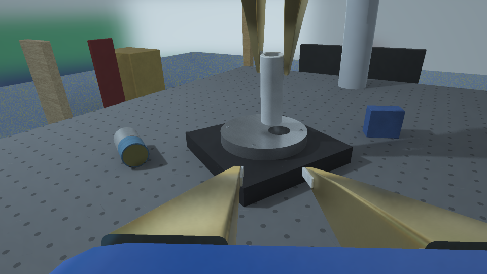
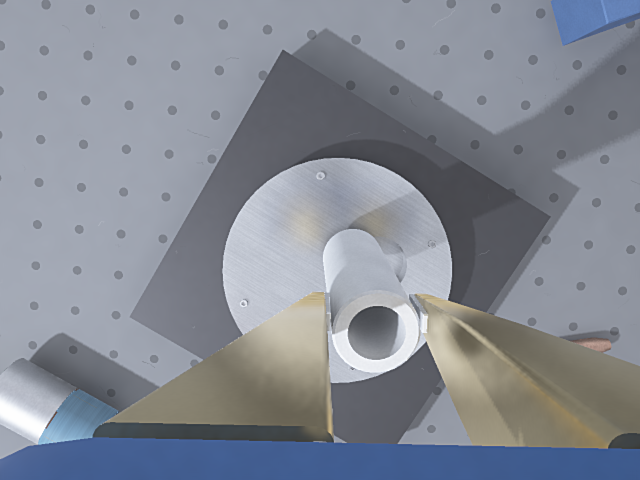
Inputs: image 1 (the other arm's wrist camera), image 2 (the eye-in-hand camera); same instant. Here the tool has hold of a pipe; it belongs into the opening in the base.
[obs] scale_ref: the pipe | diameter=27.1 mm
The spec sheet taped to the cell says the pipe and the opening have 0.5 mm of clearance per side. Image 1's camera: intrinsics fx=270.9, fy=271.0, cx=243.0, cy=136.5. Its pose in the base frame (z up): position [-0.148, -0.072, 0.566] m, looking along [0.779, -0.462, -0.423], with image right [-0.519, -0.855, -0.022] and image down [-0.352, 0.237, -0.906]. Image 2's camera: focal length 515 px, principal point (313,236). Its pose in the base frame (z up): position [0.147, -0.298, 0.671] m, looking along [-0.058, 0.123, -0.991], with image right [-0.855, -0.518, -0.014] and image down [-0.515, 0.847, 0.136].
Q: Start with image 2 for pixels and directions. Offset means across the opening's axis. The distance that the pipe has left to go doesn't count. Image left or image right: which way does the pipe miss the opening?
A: Image left
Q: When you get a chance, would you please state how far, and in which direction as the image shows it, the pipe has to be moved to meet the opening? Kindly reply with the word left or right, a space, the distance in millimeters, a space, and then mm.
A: right 12.8 mm
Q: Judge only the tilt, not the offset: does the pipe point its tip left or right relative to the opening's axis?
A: left
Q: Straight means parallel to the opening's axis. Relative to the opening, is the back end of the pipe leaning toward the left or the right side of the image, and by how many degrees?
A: Toward the right side, 2 degrees
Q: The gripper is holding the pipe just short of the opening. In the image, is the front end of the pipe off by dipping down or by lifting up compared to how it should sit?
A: up
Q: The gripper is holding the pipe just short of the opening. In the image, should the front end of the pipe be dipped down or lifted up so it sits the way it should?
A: down
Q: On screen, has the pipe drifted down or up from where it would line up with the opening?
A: Up
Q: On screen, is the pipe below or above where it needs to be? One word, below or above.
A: above
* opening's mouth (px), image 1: (279,130)
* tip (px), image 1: (271,120)
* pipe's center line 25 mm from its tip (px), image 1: (271,102)
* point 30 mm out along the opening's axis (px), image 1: (279,107)
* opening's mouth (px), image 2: (377,265)
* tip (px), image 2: (352,257)
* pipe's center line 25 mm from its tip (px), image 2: (357,274)
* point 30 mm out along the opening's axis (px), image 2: (385,278)
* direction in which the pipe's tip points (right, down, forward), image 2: [-0.01, -0.23, 0.97]
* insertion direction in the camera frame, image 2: [0.01, -0.14, 0.99]
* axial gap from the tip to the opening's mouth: 0.91 cm
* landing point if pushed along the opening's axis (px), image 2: (351,254)
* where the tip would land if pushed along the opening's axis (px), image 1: (271,127)
